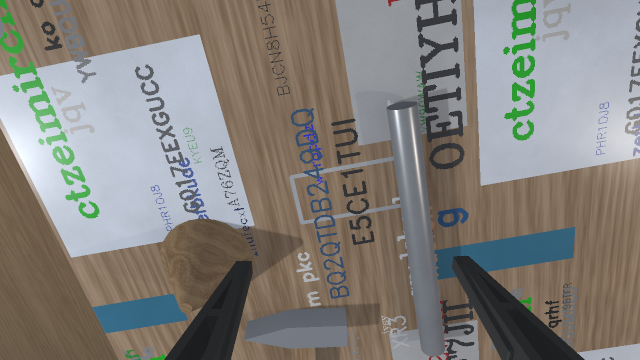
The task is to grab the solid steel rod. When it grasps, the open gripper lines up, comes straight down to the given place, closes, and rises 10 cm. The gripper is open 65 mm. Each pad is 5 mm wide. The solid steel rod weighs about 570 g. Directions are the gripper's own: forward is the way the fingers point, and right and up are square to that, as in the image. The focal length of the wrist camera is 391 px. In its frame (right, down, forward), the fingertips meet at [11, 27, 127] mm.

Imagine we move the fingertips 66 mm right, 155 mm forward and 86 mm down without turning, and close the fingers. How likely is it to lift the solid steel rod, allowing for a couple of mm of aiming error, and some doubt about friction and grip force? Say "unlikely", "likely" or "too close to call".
too close to call
